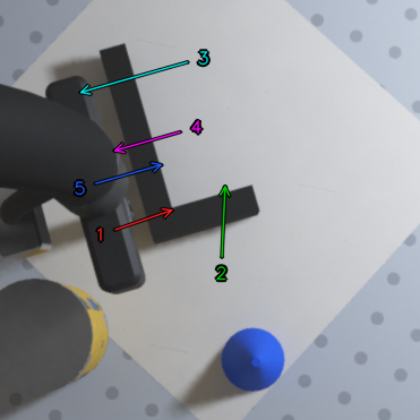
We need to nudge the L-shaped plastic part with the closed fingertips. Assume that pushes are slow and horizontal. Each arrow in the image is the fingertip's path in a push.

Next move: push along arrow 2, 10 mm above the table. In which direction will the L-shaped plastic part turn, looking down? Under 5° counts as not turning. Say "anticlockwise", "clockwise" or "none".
anticlockwise

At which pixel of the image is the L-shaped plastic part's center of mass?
[162, 164]

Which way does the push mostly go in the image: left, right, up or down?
up

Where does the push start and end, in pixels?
From [221, 257] to [225, 186]
